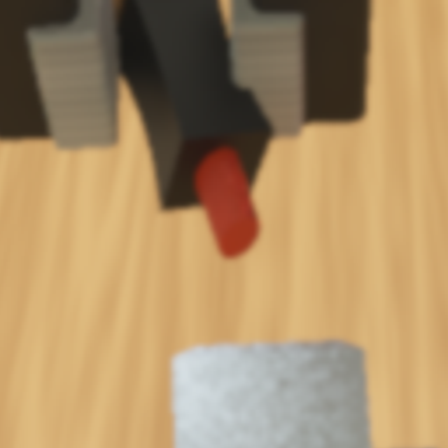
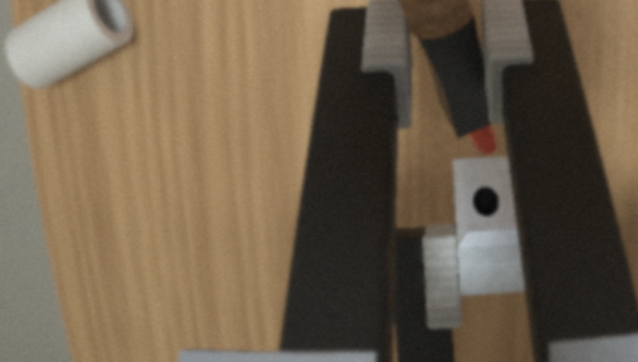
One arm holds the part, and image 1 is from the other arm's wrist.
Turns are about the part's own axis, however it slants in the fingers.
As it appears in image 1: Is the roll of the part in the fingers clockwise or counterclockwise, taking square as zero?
Clockwise

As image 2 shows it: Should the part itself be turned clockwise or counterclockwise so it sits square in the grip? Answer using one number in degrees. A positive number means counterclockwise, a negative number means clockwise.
-15

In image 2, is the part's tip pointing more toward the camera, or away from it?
Away

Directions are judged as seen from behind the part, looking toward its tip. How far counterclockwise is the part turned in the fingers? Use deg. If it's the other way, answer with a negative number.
15
